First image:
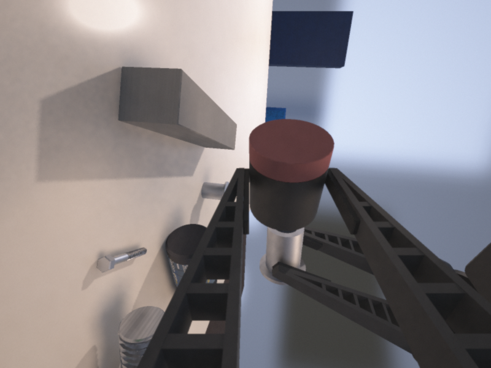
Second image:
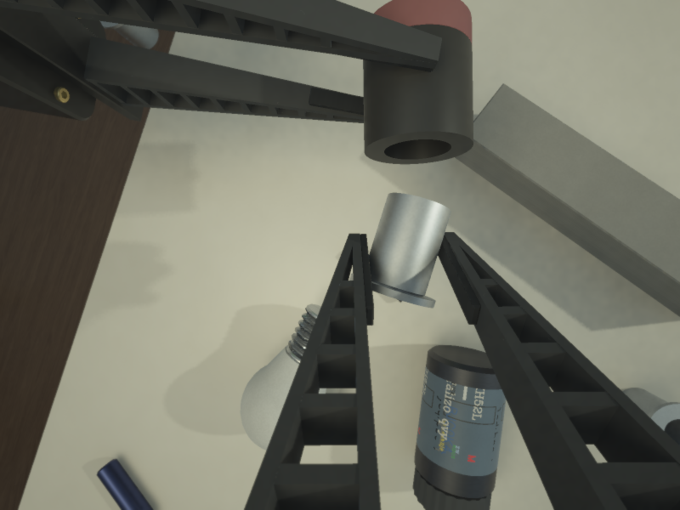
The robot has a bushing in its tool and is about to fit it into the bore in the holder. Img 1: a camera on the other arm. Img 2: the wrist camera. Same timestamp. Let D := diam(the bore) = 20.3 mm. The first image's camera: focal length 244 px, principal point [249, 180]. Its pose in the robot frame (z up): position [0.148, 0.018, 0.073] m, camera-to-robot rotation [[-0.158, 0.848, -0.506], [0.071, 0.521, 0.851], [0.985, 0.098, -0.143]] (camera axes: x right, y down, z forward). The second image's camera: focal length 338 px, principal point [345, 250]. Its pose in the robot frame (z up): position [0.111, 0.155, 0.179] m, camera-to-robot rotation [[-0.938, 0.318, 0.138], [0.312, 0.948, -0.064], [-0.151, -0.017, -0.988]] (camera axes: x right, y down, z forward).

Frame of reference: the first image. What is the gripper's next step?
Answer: Tilt the bushing's tail end 3 degrees left and 18 degrees away from the camera, pivoting on its leading end. Move the bushing 2.7 mm left. Then push it straight in.
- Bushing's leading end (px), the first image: [285, 226]
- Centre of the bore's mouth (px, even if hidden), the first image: [283, 203]
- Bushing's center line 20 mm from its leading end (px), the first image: [283, 256]
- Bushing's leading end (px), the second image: [418, 203]
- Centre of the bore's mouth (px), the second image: [417, 150]
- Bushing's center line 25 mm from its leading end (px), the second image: [393, 283]
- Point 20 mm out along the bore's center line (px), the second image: [417, 215]
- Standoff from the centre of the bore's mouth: 16.9 mm
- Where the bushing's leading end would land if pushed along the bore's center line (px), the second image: [418, 147]
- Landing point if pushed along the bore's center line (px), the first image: [288, 204]

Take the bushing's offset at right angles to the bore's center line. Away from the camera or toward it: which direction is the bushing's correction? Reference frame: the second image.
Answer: Away from the camera.
